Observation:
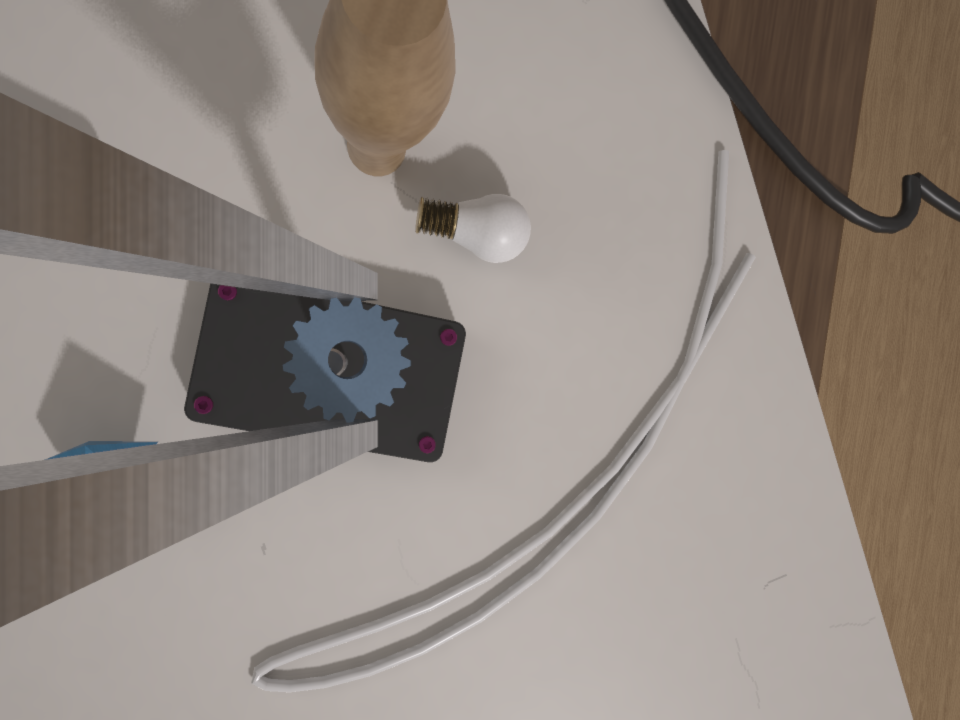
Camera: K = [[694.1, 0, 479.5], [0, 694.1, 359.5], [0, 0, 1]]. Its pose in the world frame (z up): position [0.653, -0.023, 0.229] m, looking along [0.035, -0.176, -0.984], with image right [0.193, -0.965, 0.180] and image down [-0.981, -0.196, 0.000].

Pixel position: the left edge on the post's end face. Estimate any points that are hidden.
[318, 363]

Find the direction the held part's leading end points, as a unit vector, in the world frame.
[0.00, 0.03, -1.00]

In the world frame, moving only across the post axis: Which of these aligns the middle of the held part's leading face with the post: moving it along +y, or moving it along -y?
+y

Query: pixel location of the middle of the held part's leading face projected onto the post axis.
[330, 363]

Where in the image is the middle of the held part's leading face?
[346, 359]

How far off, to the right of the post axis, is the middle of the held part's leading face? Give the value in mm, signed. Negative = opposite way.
3

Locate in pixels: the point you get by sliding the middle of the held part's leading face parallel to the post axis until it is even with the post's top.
[346, 359]

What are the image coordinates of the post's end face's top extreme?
[330, 350]

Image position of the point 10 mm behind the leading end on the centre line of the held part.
[347, 359]

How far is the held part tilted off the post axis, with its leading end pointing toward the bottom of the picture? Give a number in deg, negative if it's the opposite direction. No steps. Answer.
-0.6

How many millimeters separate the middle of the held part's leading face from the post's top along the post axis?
Can't tell exactly when looking along the axis: roughly 0 to 13 mm. A look from the side would help.

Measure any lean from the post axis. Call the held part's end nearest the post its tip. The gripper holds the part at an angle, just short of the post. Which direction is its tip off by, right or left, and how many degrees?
Left, 1.9 degrees

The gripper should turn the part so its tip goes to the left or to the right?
So the tip goes to the right.

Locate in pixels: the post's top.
[330, 363]

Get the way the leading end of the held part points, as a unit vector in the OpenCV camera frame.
[-0.21, -0.01, 0.98]

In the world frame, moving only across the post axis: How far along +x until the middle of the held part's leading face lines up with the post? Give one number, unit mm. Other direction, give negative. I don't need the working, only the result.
-2

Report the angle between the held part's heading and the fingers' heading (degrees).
32.1

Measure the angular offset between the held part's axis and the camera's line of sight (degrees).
1.5

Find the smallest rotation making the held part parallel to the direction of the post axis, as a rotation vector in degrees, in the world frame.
[-2, 0, 0]

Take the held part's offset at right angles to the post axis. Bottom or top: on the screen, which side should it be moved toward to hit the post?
bottom

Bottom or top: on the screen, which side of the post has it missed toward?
top

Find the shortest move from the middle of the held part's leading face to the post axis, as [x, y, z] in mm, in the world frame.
[-1.5, 3.2, 0.0]

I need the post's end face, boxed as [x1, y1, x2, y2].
[318, 351, 343, 375]

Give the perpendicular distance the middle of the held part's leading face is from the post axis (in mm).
4
